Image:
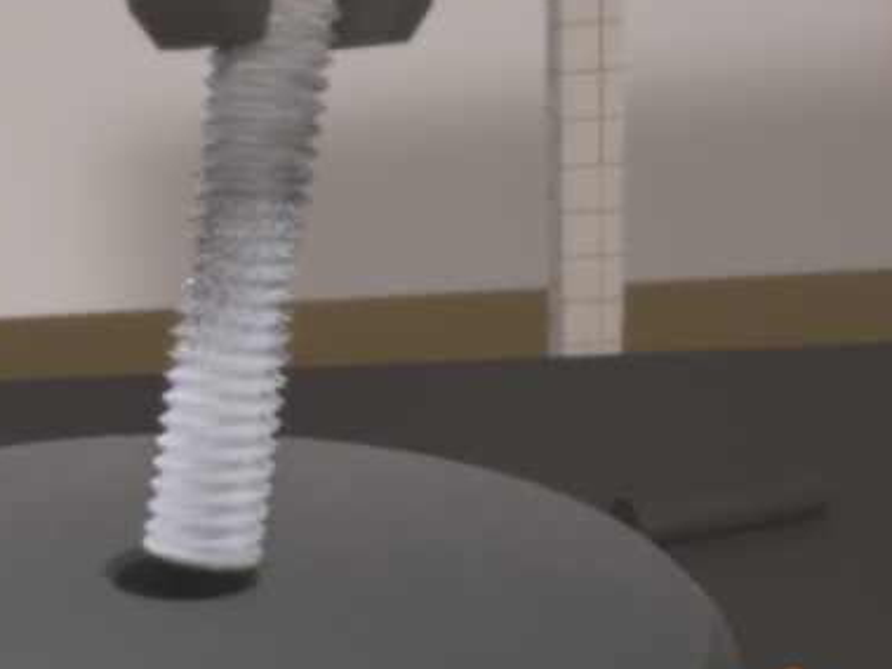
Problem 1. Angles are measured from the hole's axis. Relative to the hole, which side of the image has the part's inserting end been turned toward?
Left
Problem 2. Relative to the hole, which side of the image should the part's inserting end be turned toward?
Right
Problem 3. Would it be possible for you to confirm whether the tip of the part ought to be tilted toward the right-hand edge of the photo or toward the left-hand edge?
It ought to be tilted toward the right-hand edge.
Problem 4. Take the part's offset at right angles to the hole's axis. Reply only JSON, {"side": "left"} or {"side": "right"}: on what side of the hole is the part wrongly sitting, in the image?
{"side": "right"}
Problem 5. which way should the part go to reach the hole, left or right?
left
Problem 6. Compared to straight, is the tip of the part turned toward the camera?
Yes
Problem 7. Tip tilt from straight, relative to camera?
8.3° toward the camera.
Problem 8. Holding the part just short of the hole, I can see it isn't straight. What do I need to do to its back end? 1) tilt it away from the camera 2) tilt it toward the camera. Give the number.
2
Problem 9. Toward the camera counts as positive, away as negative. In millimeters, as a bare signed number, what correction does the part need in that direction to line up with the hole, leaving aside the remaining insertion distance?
-2.1
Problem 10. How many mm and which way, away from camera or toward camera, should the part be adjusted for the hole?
2.1 mm away from the camera.
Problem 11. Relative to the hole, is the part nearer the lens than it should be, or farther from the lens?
Nearer
